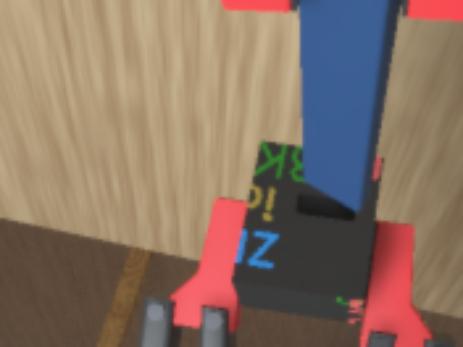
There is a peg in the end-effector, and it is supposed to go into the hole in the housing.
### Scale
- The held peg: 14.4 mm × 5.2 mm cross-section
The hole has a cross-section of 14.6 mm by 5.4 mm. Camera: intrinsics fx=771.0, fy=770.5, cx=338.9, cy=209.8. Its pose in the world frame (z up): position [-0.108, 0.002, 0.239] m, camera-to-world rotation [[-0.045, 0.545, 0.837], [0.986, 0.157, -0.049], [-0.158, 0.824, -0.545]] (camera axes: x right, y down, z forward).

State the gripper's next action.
Roll the peg 24° counterclockwise, as seen from its back end. Move the peg 2 mm left and 5 mm farther from the camera. Then slide it straight in.
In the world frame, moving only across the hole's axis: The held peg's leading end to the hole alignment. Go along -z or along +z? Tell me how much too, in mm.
-z, 4 mm
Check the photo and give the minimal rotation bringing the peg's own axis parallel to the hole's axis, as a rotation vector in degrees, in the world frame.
[0, 2, 1]
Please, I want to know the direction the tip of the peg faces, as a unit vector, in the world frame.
[0.99, -0.01, -0.16]
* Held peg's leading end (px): (336, 186)
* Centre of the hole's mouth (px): (326, 207)
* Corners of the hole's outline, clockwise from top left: (298, 192), (357, 201), (354, 221), (294, 213)
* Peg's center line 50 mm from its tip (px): (345, 48)
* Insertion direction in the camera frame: [-0.01, 0.38, 0.93]
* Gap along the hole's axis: 22 mm
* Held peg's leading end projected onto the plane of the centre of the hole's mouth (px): (335, 224)
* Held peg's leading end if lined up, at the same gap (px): (325, 167)
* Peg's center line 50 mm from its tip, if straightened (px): (340, 55)
